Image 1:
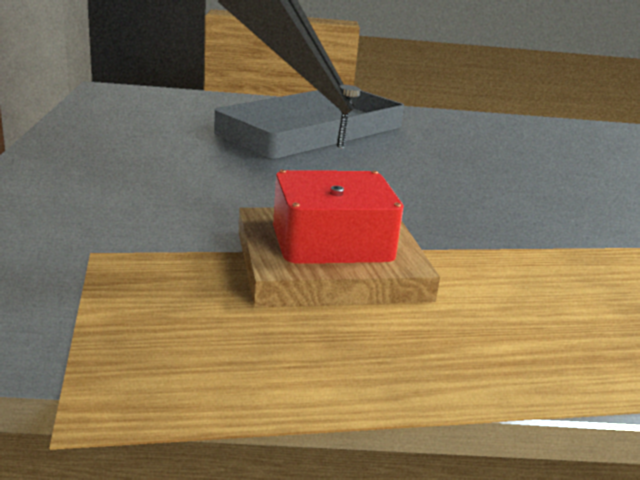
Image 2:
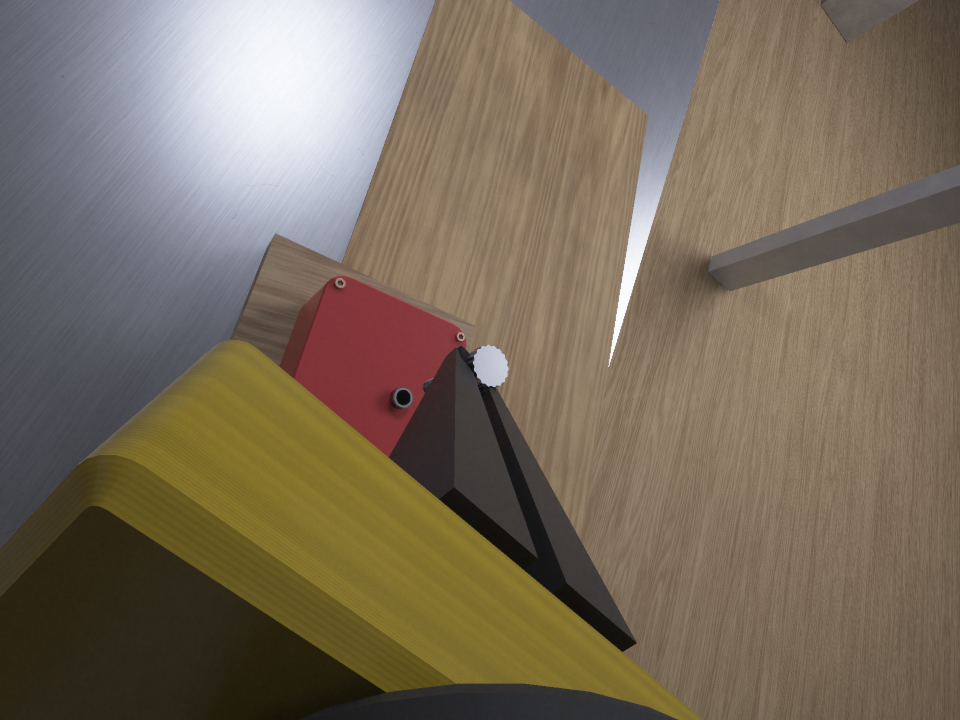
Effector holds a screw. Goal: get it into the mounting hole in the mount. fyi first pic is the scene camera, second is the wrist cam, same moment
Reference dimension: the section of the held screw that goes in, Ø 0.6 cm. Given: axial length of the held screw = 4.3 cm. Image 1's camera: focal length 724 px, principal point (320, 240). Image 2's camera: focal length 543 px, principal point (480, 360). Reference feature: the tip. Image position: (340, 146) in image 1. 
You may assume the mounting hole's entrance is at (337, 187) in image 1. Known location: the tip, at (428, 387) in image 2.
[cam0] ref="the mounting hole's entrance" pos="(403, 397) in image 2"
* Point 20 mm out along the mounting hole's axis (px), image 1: (340, 161)
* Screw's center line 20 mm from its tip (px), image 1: (344, 119)
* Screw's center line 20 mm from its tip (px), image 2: (455, 378)
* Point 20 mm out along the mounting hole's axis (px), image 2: (423, 392)
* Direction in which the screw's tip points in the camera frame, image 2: [-0.56, 0.21, 0.80]
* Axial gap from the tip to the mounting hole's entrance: 30 mm
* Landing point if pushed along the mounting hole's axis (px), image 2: (398, 396)
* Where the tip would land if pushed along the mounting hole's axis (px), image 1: (336, 186)
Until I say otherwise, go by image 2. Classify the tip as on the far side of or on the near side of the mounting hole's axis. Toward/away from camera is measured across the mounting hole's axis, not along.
Near side
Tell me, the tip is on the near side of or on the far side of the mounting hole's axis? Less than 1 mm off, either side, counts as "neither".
Near side
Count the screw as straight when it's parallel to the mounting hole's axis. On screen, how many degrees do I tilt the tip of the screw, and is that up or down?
2.1°, up
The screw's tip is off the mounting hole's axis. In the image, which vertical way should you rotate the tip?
Up
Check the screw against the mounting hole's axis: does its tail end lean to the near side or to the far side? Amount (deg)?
2.9° to the far side
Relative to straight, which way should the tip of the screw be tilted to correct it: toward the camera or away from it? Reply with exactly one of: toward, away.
away
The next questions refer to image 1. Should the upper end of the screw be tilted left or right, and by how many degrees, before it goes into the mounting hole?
Left, 3.6 degrees
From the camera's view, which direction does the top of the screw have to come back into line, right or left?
Left
